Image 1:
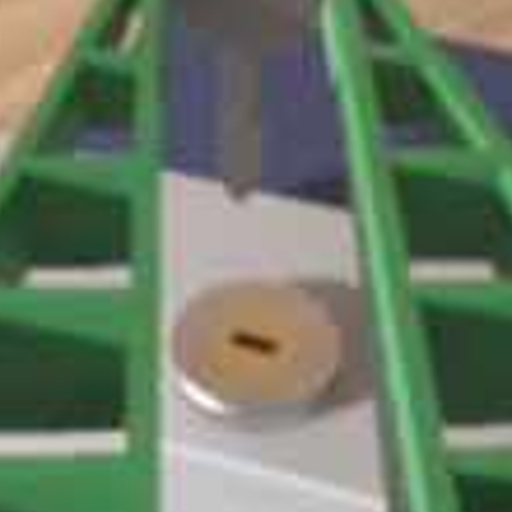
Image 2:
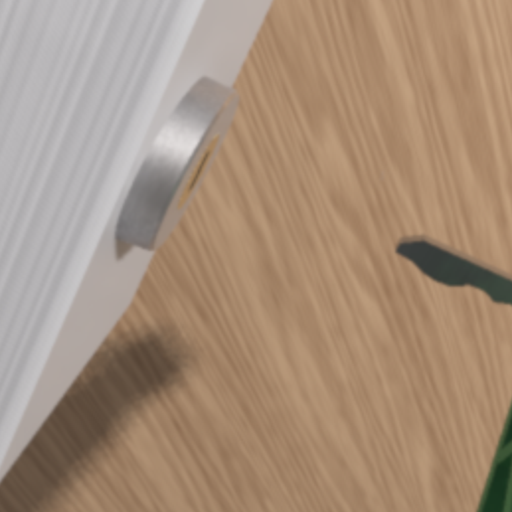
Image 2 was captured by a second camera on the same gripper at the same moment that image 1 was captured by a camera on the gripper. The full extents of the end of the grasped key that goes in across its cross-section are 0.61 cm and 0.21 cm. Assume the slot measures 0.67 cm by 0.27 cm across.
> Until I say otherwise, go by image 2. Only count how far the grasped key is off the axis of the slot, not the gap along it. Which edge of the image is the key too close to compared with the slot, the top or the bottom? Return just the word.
top
